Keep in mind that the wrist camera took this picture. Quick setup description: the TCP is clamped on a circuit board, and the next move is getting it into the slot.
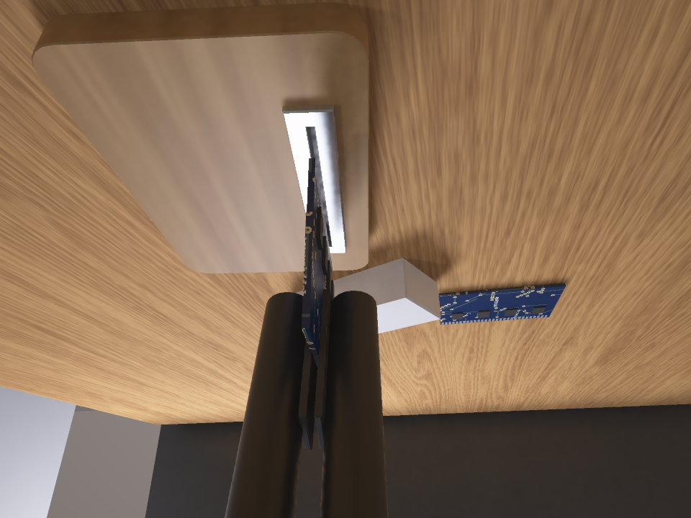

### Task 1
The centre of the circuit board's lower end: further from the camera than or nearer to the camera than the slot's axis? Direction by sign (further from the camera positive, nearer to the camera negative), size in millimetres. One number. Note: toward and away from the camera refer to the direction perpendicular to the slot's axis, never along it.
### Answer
2.0
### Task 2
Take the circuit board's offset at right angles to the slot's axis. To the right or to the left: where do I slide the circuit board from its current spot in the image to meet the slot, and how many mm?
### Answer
To the left, 0.6 mm
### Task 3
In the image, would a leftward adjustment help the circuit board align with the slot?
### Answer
Yes
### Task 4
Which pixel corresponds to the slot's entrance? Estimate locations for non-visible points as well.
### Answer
(321, 198)
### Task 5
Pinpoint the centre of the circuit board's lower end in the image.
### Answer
(323, 223)
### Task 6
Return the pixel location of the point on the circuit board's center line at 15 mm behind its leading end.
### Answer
(322, 268)
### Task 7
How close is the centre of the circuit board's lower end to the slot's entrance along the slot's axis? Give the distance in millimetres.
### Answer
7.5 mm
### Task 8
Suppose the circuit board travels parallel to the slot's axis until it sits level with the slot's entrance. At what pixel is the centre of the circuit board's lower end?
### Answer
(323, 202)
